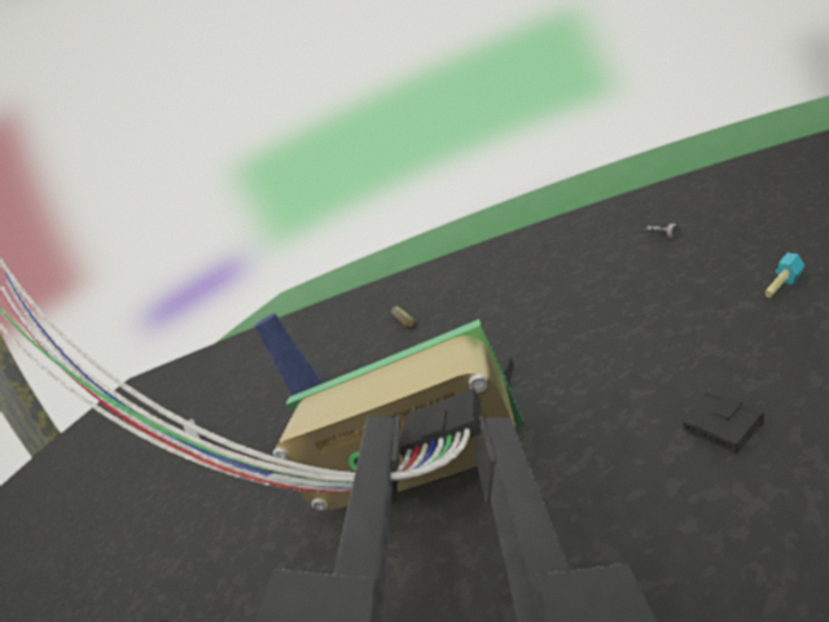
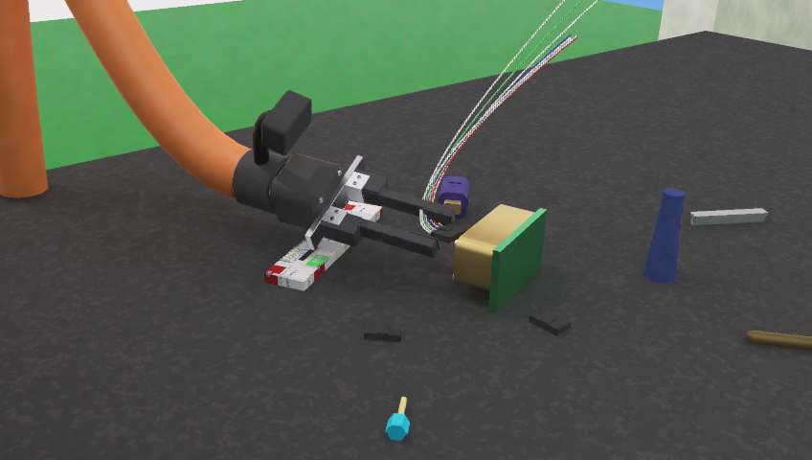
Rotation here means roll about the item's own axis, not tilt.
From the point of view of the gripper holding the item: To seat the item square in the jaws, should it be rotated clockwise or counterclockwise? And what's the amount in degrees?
Clockwise, 32°
